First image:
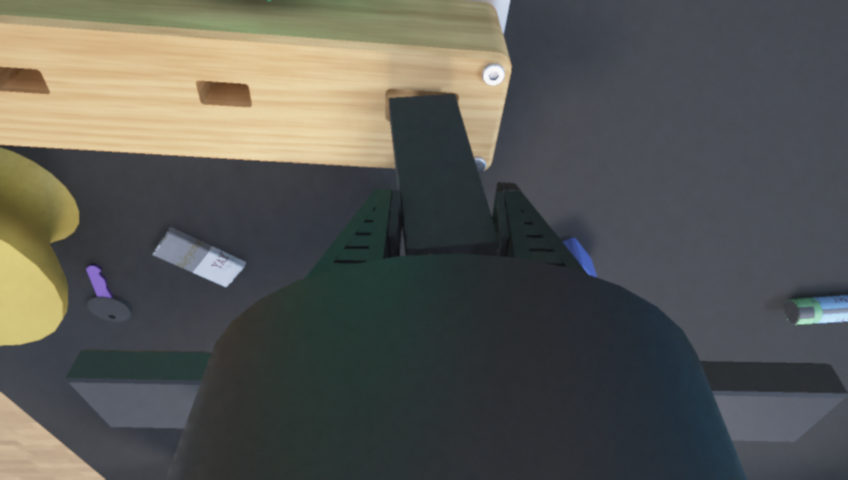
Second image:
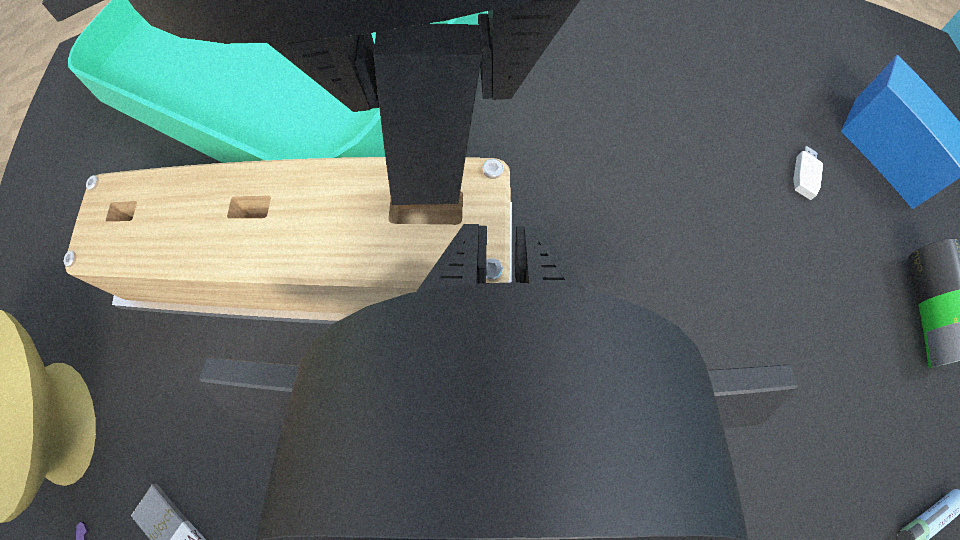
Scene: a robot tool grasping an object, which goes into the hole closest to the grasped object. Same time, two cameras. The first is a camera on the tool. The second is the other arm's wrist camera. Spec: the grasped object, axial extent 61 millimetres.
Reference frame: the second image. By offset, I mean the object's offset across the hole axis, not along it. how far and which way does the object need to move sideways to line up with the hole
0.7 mm left
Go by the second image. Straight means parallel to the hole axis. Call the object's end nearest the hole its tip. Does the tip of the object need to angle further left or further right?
Further right
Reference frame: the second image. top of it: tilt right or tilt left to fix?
left
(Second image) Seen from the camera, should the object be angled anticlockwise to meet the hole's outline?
No
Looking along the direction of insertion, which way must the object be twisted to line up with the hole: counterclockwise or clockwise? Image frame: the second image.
clockwise
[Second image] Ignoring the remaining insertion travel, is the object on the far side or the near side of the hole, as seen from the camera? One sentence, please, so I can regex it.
It is on the far side.
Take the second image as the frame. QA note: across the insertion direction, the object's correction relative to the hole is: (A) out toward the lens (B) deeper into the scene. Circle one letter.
A
